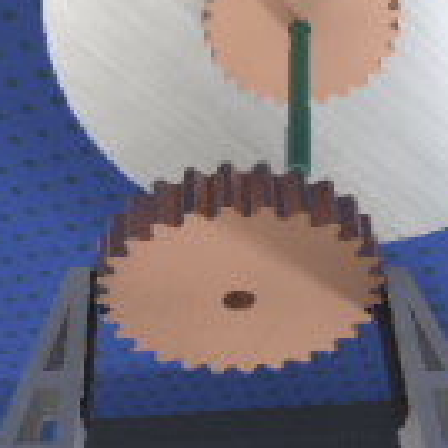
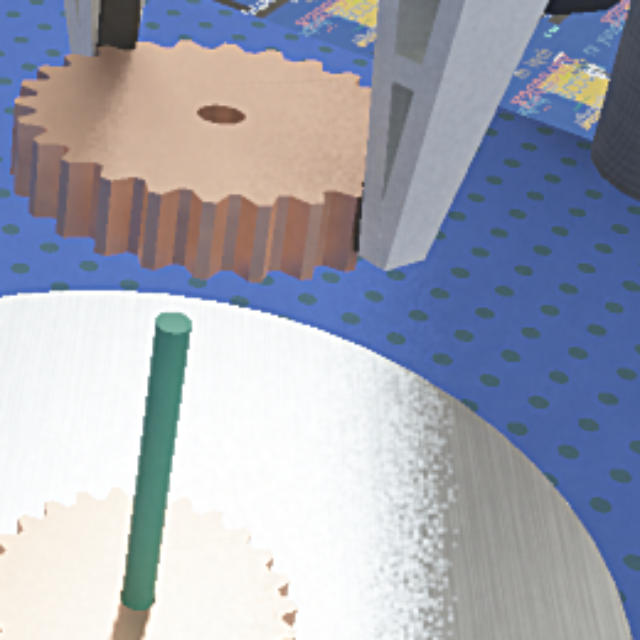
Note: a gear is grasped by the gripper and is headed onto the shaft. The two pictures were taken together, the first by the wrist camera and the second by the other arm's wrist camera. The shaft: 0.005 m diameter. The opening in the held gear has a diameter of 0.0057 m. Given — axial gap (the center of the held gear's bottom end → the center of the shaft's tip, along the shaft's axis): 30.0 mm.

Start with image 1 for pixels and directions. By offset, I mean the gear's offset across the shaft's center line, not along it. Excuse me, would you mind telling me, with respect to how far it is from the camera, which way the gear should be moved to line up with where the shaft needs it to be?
Farther from the camera

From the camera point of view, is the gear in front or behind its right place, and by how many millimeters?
In front, 7 mm

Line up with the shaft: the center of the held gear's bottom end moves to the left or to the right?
right

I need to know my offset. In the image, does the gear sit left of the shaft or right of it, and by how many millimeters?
Left of it, 11 mm
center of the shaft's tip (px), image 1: (298,172)
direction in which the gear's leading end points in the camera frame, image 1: [0.00, -0.76, 0.65]
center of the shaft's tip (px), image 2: (173,322)
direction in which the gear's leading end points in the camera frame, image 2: [-0.07, 0.90, 0.43]
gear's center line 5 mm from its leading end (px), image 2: (217,146)
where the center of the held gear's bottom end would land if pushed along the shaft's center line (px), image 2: (185,383)
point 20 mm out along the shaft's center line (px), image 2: (190,196)
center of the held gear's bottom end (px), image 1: (236,257)
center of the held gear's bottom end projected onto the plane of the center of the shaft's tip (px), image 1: (244,144)
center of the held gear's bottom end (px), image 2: (213,185)

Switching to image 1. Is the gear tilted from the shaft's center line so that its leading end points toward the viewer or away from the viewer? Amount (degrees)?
4 deg toward

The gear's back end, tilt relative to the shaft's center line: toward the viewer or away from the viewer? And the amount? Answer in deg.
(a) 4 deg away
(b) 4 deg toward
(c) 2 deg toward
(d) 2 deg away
a
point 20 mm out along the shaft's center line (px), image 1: (297,245)

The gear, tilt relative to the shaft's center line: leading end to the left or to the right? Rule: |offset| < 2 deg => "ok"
left

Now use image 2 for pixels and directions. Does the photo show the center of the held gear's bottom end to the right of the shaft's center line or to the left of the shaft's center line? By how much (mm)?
3 mm right

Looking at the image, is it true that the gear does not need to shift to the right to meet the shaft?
Yes
